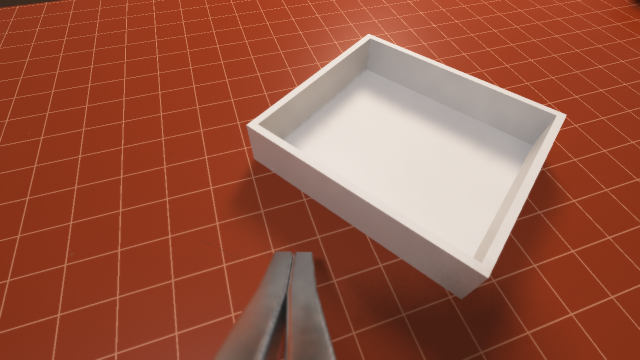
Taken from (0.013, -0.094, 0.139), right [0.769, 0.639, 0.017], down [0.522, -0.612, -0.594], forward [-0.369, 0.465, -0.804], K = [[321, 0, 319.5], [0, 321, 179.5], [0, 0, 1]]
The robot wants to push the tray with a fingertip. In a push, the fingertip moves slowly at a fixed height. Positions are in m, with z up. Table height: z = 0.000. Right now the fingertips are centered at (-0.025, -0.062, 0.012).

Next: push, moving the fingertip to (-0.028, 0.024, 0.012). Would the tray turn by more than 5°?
No
